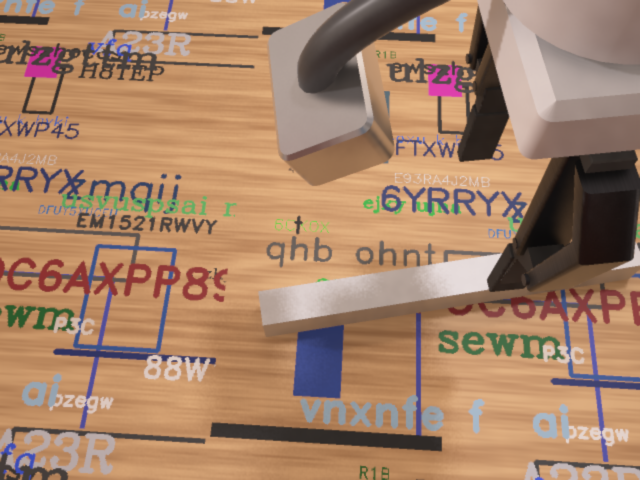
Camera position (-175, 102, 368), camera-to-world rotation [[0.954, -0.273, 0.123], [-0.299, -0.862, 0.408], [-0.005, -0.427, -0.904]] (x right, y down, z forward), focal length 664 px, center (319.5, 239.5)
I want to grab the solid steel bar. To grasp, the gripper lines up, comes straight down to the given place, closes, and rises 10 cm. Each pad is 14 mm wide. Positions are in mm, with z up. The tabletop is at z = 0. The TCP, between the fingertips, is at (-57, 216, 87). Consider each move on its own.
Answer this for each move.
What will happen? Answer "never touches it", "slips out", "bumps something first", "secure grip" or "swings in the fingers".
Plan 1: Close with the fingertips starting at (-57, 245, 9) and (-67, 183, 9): secure grip
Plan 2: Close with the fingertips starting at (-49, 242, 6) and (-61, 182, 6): secure grip
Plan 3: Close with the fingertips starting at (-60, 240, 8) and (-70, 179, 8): secure grip
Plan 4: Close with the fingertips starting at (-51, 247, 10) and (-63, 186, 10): secure grip
